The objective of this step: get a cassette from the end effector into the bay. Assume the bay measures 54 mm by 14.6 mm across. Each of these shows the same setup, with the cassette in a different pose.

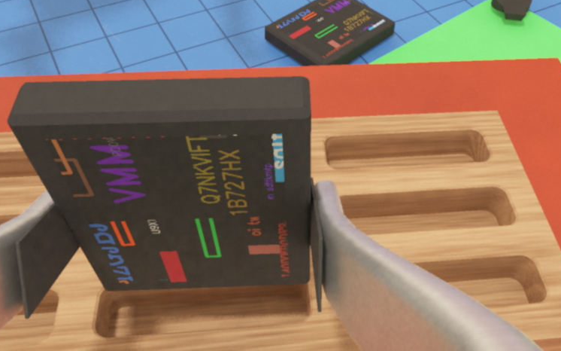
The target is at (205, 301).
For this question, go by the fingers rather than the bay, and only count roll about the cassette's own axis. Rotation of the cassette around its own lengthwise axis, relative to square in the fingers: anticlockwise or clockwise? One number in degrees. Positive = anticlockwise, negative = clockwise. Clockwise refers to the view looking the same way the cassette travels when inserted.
0
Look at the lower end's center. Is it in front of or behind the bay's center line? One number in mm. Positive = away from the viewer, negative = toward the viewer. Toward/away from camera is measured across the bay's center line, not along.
2
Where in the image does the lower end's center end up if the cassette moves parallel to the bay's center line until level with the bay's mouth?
(213, 293)

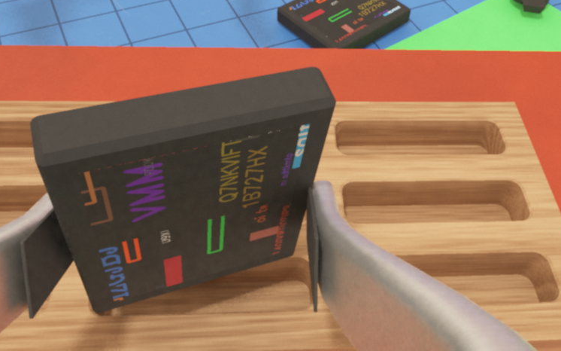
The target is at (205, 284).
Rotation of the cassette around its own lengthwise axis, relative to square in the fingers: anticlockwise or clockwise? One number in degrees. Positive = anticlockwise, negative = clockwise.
19
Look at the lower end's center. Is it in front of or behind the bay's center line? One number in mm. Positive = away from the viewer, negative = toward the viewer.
3
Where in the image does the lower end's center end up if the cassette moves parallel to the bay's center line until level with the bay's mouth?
(196, 274)

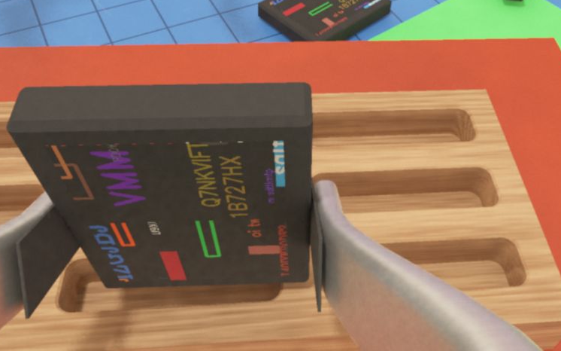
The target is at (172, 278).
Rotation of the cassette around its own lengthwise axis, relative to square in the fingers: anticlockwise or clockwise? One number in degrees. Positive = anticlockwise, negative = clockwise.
0
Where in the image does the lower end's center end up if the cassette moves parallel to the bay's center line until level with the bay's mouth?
(210, 275)

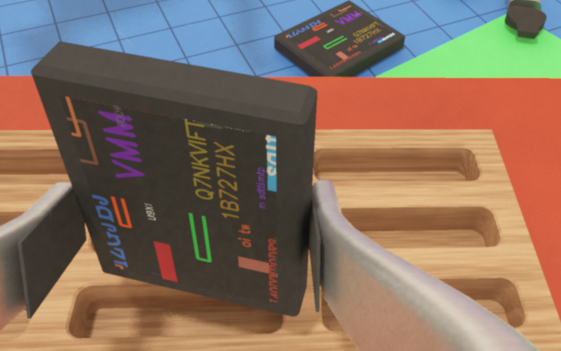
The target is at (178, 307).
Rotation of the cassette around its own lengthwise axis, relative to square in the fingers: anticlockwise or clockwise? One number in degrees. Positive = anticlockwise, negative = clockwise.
-16
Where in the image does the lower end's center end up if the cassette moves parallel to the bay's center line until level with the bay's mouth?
(209, 307)

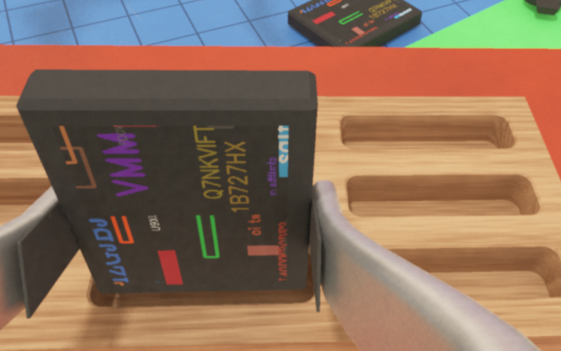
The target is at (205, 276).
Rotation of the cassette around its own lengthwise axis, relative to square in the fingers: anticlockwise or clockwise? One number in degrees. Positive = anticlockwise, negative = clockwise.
0
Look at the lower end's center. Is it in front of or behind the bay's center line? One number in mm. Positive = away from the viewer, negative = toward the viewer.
0
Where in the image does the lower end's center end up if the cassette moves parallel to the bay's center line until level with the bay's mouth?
(205, 276)

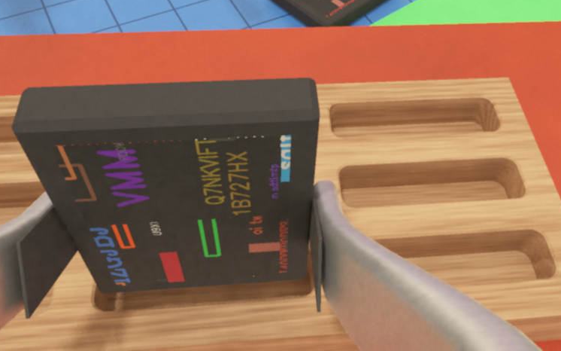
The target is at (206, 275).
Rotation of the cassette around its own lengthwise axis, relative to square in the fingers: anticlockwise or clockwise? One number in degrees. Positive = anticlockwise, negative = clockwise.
3
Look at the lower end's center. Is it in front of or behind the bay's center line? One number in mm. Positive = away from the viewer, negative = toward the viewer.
0
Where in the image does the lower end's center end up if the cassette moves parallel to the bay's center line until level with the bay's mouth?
(206, 275)

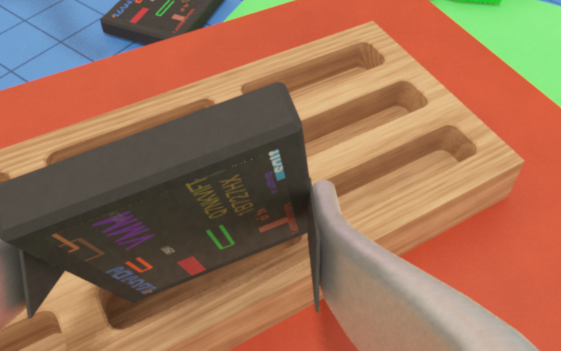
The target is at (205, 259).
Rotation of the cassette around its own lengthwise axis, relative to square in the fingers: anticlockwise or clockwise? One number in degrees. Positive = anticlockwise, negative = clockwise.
20
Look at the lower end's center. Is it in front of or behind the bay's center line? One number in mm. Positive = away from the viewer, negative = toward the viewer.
-1
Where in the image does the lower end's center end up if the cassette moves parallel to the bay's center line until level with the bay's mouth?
(222, 260)

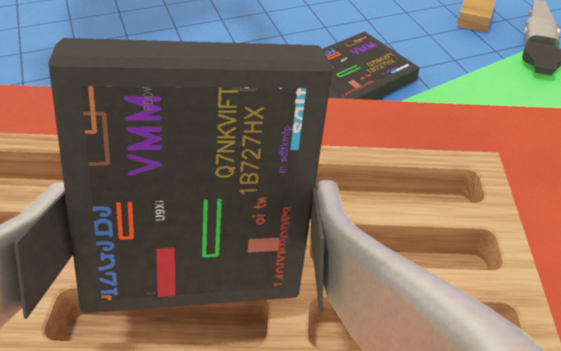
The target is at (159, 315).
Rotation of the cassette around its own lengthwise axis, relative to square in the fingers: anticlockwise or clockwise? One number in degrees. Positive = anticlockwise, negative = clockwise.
8
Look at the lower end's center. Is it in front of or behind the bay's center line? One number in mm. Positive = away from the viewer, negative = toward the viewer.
-4
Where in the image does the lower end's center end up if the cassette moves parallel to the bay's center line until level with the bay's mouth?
(197, 317)
